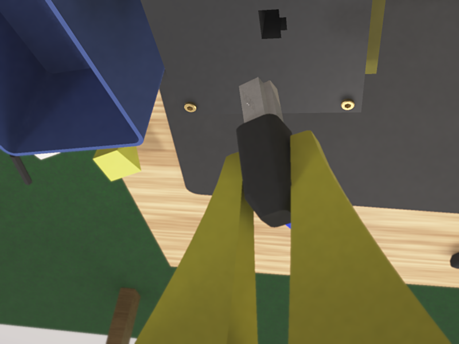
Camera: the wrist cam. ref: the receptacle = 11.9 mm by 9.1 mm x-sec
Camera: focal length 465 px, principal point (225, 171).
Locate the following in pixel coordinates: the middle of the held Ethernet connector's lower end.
(257, 91)

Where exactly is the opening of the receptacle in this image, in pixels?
(270, 24)

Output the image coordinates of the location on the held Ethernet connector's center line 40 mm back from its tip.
(277, 208)

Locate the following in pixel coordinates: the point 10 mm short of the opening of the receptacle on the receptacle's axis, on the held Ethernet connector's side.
(267, 44)

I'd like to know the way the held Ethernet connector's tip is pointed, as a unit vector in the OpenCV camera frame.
[-0.09, -0.85, 0.51]

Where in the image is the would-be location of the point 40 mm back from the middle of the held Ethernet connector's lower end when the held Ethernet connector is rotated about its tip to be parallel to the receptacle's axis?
(242, 202)

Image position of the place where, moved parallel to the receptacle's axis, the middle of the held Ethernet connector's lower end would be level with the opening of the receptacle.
(265, 26)

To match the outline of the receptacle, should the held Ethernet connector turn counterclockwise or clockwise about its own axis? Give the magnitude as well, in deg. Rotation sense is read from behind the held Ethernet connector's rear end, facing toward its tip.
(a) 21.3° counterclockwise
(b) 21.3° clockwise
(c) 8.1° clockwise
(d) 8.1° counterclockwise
b

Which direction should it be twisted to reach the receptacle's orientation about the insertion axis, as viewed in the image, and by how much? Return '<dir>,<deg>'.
clockwise,21.3

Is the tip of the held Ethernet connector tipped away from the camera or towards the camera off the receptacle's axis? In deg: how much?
towards, 3.3°

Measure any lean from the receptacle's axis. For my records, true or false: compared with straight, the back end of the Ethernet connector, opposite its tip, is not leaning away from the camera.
False

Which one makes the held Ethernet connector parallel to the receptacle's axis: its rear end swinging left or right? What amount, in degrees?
left, 13.1°
